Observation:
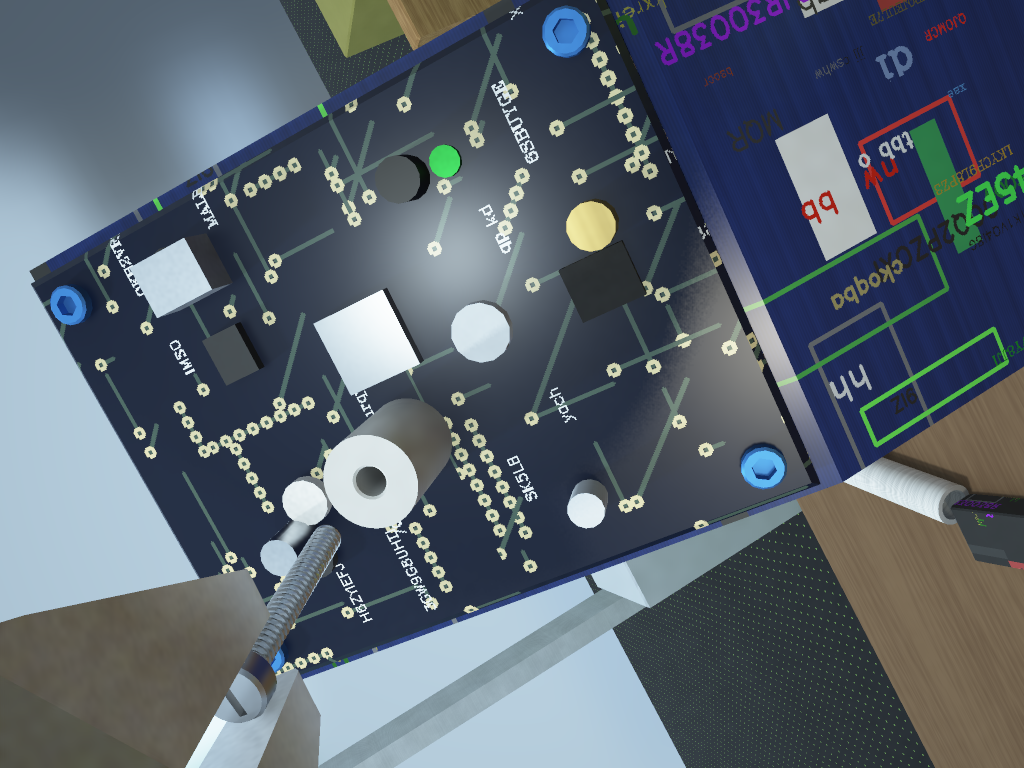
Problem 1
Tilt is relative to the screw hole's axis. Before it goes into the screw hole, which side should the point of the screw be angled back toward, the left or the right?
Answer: It should be angled back toward the right.
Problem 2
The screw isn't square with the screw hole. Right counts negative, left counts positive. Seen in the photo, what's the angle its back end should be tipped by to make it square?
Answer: 3°
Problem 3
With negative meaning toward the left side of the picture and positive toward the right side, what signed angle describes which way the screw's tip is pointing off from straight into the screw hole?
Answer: -3°
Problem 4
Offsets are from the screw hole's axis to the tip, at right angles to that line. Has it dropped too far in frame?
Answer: No
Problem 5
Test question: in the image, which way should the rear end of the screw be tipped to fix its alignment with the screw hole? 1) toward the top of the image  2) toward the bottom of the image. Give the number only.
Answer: 1
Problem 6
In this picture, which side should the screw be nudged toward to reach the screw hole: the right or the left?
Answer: It should be nudged toward the left.
